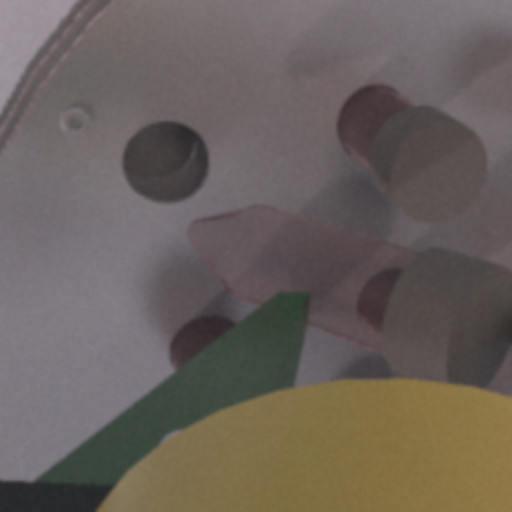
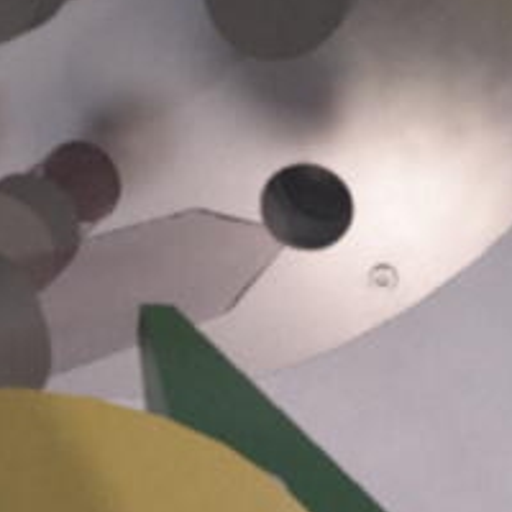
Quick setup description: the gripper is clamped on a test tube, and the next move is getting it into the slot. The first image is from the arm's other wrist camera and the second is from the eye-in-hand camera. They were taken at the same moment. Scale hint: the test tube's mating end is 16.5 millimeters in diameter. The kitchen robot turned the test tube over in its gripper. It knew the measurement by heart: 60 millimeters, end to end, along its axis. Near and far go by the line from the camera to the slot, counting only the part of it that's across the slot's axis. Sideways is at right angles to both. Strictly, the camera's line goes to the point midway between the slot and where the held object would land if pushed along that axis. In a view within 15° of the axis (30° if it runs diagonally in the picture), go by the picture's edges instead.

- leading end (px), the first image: [195, 231]
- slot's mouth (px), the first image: [167, 163]
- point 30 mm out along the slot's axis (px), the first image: [197, 217]
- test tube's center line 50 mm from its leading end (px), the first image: [426, 312]
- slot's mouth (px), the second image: [305, 207]
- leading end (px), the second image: [274, 239]
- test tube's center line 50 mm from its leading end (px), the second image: [5, 326]
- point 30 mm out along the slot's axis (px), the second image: [264, 276]
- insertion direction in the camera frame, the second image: [0.42, -0.43, 0.80]
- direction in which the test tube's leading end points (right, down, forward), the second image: [0.82, -0.26, 0.50]
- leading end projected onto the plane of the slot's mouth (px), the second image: [308, 185]
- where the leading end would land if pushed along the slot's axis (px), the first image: [170, 183]
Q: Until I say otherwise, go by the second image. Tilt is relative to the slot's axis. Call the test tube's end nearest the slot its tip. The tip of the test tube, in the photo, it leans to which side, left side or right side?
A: right
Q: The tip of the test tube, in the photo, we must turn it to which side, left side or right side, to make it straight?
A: left
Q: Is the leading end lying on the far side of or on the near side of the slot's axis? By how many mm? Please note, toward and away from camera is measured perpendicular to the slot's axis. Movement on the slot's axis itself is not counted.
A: near side, 4.0 mm
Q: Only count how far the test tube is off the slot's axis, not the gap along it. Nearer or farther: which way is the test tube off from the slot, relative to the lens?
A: Nearer
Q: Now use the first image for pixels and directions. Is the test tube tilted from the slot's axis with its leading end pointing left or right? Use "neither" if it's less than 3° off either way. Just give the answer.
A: left
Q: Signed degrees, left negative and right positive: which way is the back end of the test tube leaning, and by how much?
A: +29°
